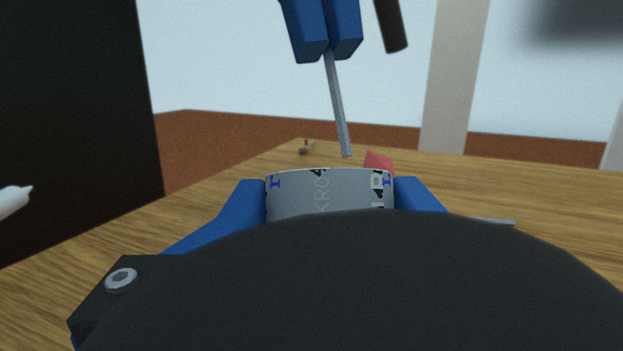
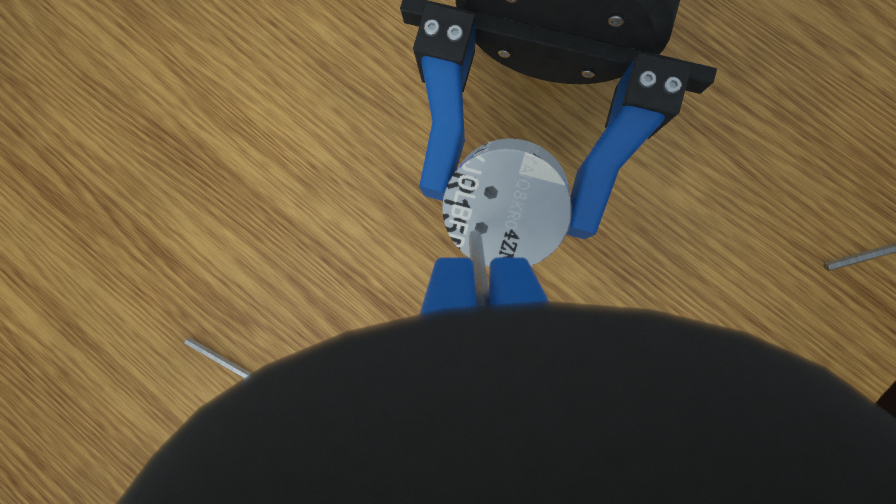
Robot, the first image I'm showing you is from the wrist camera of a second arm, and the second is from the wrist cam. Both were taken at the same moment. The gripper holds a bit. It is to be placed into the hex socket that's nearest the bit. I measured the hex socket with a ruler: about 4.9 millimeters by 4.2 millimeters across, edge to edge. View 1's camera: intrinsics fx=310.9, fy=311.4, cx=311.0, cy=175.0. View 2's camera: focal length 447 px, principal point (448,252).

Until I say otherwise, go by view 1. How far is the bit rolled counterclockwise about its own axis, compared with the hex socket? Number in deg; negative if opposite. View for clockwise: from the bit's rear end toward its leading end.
-1

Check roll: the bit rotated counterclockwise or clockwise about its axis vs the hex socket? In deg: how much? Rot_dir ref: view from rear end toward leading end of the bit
Clockwise, 1°

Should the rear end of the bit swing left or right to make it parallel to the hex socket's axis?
Right

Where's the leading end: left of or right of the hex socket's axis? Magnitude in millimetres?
Right, 1.2 mm

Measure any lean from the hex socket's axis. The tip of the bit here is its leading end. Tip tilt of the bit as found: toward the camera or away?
As found, the tip is tilted 6° away from the camera.

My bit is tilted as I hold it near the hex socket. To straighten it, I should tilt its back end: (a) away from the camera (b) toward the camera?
a
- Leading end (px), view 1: (347,156)
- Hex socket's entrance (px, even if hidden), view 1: (344,178)
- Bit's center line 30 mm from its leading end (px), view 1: (332,77)
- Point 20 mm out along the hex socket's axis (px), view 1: (343,125)
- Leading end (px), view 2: (475,235)
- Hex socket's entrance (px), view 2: (481,228)
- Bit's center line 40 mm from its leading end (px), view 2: (481,297)
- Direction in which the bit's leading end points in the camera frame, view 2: [0.02, -0.41, 0.91]
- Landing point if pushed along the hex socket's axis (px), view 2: (478,225)
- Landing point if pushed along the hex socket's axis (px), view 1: (348,178)

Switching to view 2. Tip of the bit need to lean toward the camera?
Yes

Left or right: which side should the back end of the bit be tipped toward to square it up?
Left

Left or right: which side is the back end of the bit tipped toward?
Right
